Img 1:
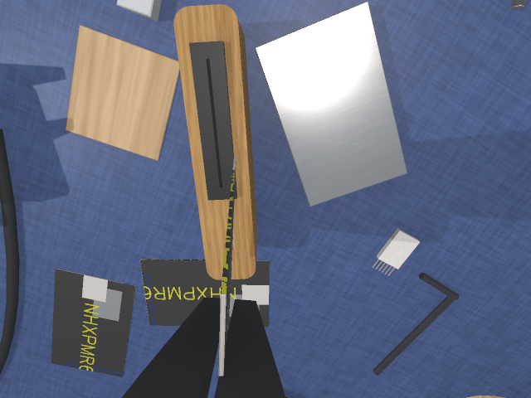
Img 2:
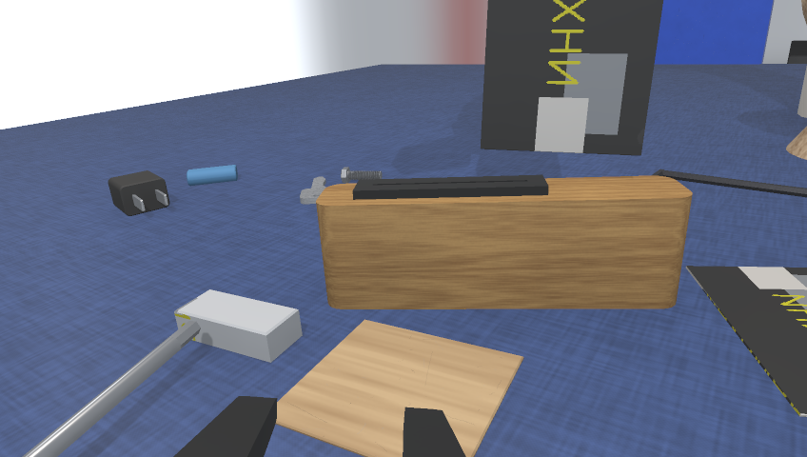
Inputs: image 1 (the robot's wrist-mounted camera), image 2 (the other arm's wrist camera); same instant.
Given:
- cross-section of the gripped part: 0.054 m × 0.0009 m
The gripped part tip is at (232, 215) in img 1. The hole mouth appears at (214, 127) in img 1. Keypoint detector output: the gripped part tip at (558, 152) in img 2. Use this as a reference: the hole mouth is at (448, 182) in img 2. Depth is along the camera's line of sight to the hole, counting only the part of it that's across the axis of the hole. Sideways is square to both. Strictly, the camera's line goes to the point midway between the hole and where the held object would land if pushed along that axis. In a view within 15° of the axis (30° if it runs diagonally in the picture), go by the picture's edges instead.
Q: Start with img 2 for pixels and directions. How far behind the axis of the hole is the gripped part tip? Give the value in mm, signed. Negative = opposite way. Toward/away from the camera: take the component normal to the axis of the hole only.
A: 8.6
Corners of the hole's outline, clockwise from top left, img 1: (206, 61), (209, 61), (222, 185), (219, 185)

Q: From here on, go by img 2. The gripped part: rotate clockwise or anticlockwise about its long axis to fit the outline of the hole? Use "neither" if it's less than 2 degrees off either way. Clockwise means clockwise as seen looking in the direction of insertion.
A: Anticlockwise

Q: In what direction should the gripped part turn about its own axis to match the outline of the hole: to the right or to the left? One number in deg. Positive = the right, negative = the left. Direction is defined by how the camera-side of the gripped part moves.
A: 7.1
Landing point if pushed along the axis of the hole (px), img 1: (234, 208)

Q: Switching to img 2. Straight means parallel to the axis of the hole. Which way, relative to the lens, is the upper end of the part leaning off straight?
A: Away from the lens

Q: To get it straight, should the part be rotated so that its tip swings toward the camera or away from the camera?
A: Away from the camera
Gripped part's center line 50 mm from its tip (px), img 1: (228, 287)
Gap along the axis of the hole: 8.4 mm
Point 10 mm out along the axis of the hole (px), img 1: (210, 130)

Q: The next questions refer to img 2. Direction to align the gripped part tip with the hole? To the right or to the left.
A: Left

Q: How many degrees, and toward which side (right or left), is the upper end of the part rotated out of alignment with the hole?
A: 2.8° to the right

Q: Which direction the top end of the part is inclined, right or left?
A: It is inclined to the right.
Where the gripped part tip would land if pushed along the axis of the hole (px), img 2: (557, 175)
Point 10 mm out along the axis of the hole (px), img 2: (448, 154)

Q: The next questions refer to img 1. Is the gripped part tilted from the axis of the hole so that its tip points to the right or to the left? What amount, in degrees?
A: Left, 5.1 degrees
